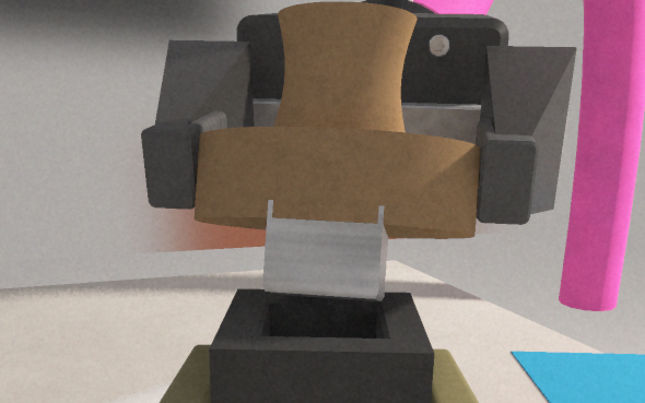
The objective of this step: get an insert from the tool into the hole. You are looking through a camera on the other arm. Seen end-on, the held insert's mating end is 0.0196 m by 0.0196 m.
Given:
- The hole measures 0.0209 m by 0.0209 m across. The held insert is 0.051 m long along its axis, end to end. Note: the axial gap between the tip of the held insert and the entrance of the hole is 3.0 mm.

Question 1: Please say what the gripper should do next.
Tilt the insert's back end 3° left and 17° to the near side, pivoting on its tip. Twist it 8° counterclockwise, as seen from its back end. Move the insert 0.6 mm left and 2.4 mm to the near side. Then slide it straight in.
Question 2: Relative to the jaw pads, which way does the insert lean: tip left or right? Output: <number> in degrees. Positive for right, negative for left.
0
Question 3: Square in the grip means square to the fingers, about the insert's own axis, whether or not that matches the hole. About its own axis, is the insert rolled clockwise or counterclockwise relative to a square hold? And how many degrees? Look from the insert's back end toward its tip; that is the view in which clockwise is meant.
0°
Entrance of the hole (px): (323, 316)
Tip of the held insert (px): (327, 297)
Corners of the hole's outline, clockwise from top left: (270, 299), (377, 301), (385, 337), (259, 334)
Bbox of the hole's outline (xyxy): [259, 299, 385, 337]
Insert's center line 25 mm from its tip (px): (336, 159)
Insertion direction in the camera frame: [-0.03, 0.95, 0.32]
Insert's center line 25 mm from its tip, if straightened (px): (330, 156)
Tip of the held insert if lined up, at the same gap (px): (323, 300)
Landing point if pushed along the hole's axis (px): (326, 312)
